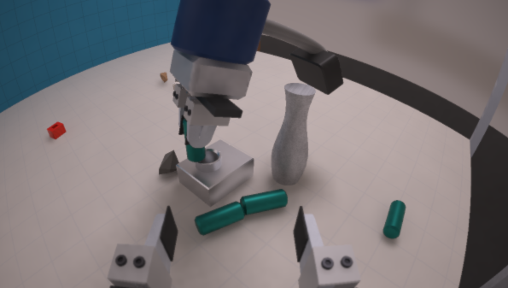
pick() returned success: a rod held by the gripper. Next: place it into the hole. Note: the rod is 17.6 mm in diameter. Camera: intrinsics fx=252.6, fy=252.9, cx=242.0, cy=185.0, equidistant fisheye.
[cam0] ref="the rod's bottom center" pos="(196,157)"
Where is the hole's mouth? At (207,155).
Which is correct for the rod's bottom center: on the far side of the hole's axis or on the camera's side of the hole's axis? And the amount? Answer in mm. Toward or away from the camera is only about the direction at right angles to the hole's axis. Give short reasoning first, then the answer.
Bottom at (196,157), hole at (207,155)
Gap along the axis ≈ 1.9 mm
Pushed straight in, it lands at (196,159)
Its miss has a component of 2.2 px towards the camera
Scale that way ≈ 0.64 px/mm
Offset = 2.2 / 0.64 = 3.4 mm
Answer: camera's side, 3.4 mm

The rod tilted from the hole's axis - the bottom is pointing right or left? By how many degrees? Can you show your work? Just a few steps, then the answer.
Bottom at (196,157)
10 mm back along its center line: (195,149)
If it were straight, that would be at (195,149)
The difference has a component of 0.2 px right
At about 1.08 px/mm, that's 0.2 / 1.08 = 0.2 mm
Its rear end leans asin(0.2 / 10) = 1° that way, so its bottom points left
Answer: left, 1 degree

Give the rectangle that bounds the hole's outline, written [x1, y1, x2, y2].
[197, 149, 217, 162]

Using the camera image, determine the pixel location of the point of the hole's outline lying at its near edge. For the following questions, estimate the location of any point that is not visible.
(208,162)

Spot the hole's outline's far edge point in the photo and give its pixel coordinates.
(207,149)

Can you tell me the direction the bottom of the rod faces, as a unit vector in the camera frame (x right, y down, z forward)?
[-0.04, 0.70, 0.72]
